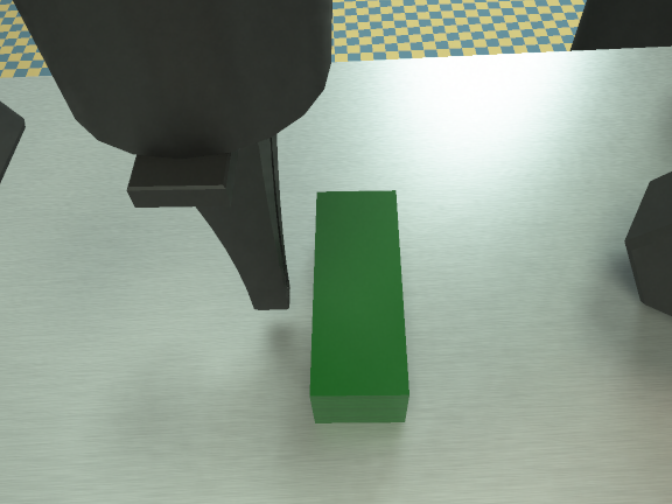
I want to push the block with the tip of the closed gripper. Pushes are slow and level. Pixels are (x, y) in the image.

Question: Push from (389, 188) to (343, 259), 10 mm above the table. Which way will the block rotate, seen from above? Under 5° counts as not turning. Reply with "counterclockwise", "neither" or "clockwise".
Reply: counterclockwise
